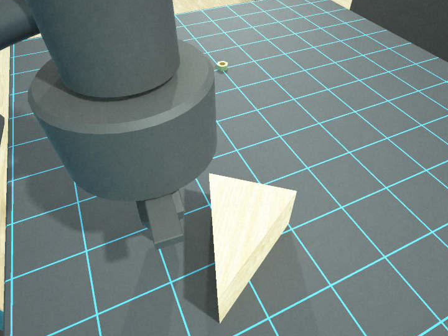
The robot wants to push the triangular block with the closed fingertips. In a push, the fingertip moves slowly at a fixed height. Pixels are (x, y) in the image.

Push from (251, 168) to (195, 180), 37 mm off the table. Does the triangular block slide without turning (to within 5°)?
No
